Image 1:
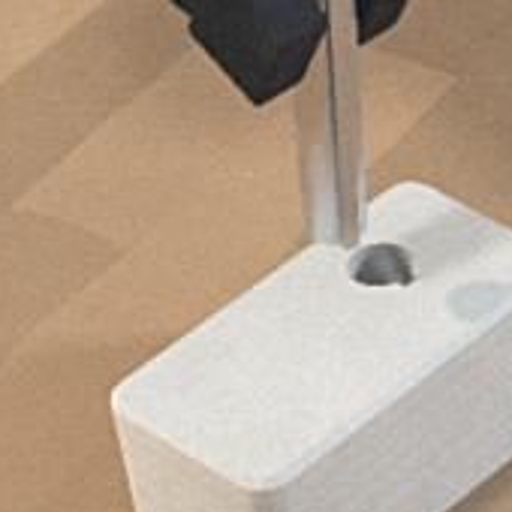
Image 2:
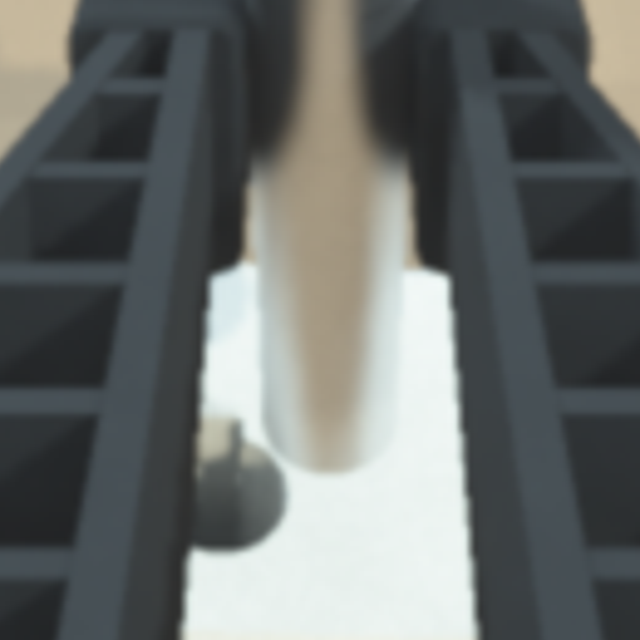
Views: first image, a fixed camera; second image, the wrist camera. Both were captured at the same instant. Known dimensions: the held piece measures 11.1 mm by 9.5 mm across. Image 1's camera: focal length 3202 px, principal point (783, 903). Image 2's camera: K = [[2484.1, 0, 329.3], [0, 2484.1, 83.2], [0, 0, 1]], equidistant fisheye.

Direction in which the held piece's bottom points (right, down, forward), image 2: [0.00, 0.65, 0.76]
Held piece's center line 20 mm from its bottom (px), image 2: (329, 251)
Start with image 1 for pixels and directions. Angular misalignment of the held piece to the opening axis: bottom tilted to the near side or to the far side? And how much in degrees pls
Near side, 0.8 deg
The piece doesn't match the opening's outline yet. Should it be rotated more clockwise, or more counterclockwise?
It should be rotated more counterclockwise.
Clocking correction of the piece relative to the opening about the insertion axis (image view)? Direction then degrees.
CCW 21.8 deg
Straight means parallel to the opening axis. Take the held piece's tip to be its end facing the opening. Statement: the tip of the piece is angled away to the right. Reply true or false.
false
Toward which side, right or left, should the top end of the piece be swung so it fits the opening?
left
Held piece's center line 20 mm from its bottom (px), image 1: (327, 111)
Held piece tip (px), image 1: (334, 227)
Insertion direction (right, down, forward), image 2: [-0.06, 0.62, 0.78]
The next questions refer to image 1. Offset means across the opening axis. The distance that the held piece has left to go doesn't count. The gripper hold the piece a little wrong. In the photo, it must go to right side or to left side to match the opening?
Right side
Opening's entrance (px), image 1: (380, 264)
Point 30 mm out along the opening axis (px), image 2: (231, 264)
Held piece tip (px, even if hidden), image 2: (329, 421)
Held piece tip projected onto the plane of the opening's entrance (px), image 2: (320, 500)
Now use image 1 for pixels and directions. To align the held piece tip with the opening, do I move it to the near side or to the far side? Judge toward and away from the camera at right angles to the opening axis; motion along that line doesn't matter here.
Far side
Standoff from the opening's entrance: 12 mm
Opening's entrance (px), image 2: (220, 493)
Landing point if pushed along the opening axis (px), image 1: (344, 288)
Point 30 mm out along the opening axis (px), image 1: (357, 98)
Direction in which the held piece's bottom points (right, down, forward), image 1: [-0.05, 0.66, 0.75]
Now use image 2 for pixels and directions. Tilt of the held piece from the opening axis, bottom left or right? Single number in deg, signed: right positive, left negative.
3.6
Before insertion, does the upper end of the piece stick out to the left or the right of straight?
left
